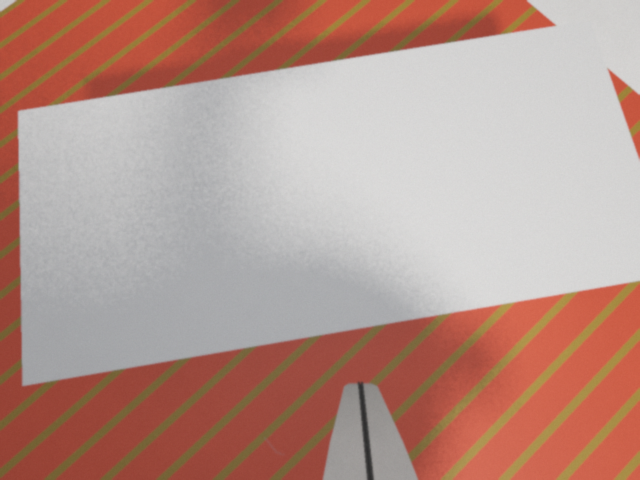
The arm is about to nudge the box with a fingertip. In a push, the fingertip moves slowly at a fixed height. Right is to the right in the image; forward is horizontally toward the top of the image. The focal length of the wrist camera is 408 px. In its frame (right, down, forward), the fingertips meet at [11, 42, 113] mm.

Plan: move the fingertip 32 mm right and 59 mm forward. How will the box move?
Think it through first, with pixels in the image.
The push goes from [359, 392] to [459, 189].
In the image, it goes mostly up.
The center of mass is at [329, 213]. Projected to the push's height, it's at [329, 219].
The push's line passes right of the center of mass.
Pushing up, right of the center of mass, turns it counterclockwise.
Answer: It slides, and turns counterclockwise by about 25° (seen from above).

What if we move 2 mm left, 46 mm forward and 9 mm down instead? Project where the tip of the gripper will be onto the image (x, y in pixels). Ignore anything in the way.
[349, 234]

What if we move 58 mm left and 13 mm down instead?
[168, 384]

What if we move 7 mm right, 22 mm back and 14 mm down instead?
[381, 462]
